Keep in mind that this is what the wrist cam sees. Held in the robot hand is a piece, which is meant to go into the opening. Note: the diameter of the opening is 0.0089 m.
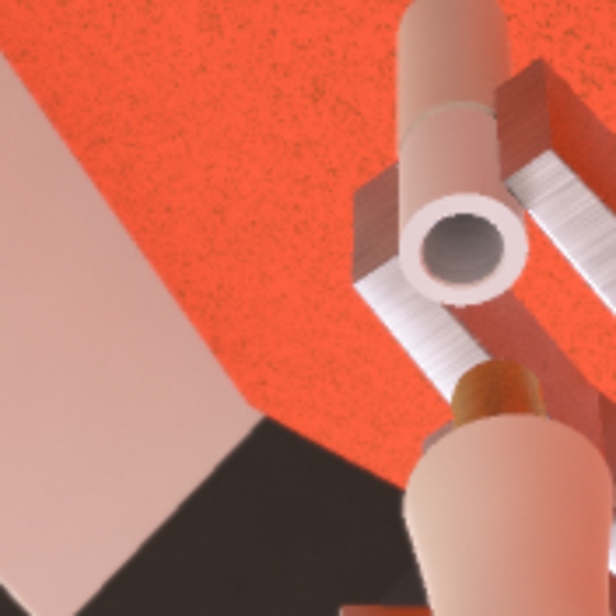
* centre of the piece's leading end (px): (496, 396)
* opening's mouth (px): (463, 251)
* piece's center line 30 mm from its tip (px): (519, 596)
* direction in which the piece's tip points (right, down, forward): [0.02, -0.67, 0.74]
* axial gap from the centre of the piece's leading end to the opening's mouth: 39 mm
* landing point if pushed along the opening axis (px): (483, 175)

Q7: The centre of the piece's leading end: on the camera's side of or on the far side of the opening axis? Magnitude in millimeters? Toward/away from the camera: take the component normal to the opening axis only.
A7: camera's side, 9 mm

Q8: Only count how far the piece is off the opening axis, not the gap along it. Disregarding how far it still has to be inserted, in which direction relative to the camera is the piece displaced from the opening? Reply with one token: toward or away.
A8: toward

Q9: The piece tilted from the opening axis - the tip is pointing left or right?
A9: left

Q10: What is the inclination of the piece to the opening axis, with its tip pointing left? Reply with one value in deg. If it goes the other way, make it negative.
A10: 2

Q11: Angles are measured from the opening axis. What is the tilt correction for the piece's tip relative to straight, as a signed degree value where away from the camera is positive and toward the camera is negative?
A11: -4°

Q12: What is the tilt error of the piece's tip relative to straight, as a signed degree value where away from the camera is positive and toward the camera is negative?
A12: +4°
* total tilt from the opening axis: 5°
